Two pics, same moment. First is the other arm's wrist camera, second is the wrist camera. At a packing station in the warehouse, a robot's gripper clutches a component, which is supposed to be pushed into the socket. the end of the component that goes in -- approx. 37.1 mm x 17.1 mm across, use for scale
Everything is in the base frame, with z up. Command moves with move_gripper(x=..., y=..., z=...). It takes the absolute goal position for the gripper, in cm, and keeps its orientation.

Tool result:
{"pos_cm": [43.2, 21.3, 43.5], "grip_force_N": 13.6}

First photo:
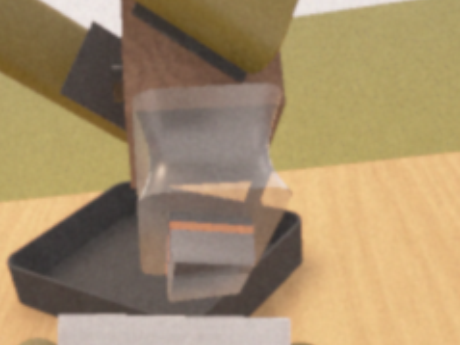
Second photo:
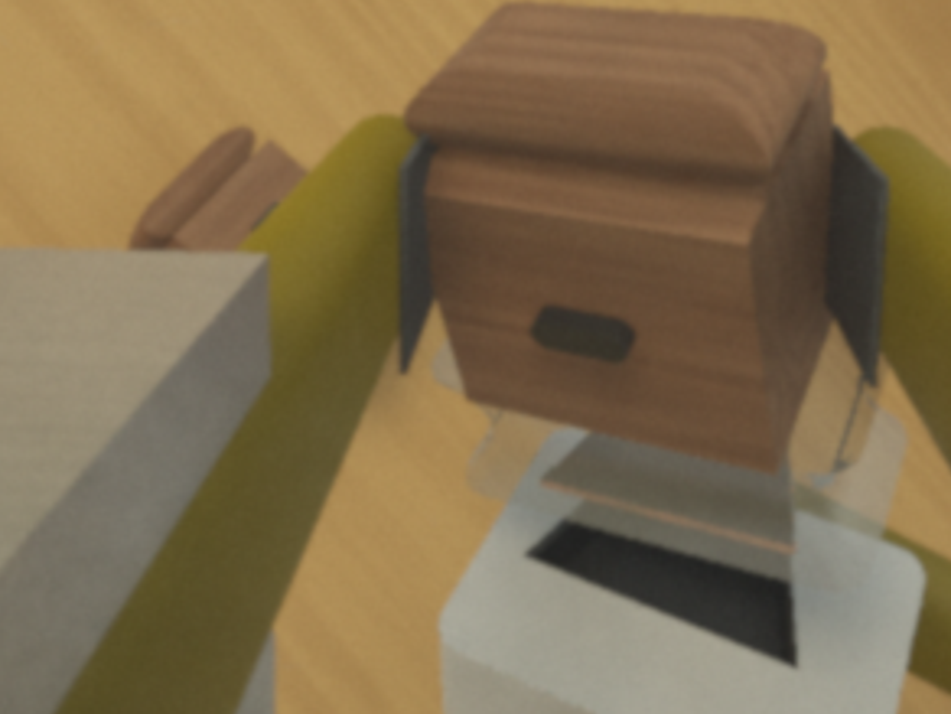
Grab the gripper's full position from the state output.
[43.2, 21.3, 43.5]
